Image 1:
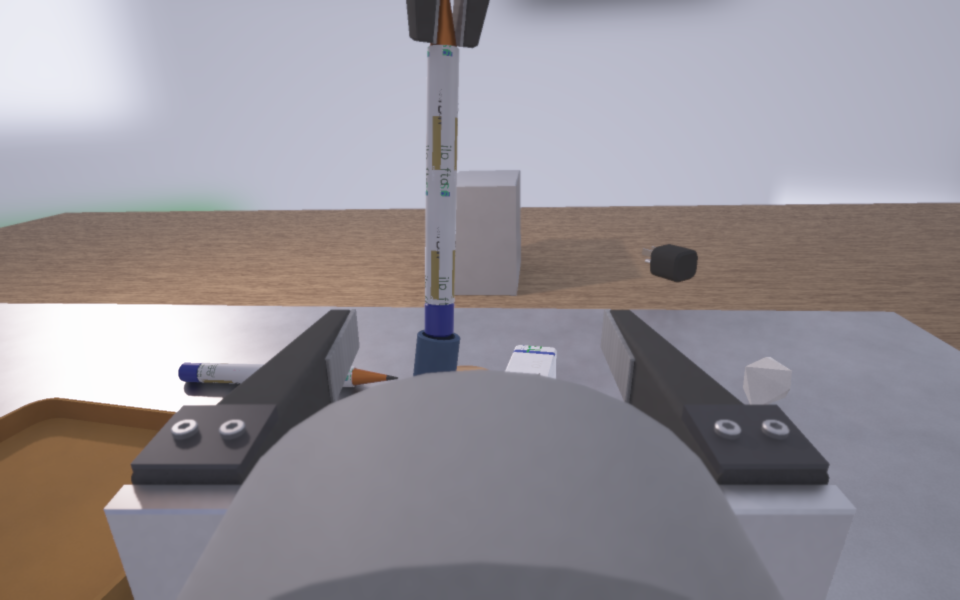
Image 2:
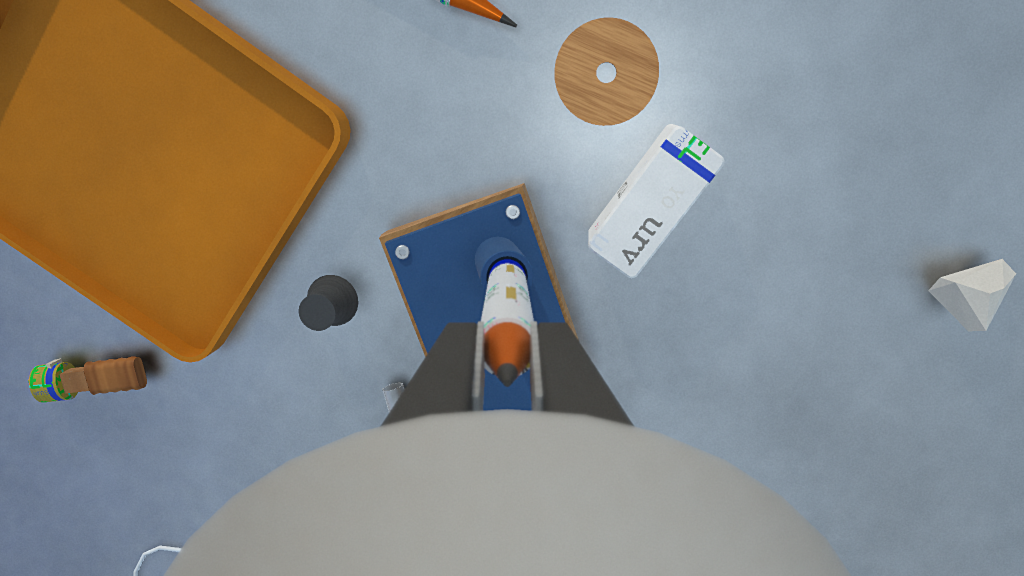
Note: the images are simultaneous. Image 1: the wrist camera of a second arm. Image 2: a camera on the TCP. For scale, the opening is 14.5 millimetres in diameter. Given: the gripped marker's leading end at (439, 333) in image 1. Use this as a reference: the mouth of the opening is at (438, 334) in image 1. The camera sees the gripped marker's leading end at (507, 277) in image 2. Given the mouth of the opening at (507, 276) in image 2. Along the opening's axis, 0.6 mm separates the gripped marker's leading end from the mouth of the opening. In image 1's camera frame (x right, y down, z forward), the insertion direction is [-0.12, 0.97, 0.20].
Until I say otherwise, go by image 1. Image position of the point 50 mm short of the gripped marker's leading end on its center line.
(440, 216)

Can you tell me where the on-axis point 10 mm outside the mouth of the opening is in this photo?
(441, 312)

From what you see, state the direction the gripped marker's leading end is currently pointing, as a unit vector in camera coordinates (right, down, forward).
[-0.03, 0.98, 0.21]

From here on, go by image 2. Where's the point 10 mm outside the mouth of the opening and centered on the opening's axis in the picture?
(509, 281)

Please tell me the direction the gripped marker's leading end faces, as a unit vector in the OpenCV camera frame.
[0.00, -0.15, 0.99]

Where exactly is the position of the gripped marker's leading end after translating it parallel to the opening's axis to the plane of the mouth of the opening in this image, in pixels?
(507, 276)

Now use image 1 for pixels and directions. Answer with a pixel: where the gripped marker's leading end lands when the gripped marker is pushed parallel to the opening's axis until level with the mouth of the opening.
(438, 334)

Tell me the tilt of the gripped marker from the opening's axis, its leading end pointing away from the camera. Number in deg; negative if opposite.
0

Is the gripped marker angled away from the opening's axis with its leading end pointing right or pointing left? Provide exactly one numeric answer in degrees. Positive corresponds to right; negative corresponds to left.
5

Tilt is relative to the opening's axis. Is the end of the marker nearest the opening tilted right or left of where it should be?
right

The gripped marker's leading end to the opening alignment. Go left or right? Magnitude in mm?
0.0 mm

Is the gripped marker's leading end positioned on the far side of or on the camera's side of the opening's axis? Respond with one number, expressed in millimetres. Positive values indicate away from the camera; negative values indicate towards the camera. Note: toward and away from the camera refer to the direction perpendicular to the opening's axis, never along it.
0.0
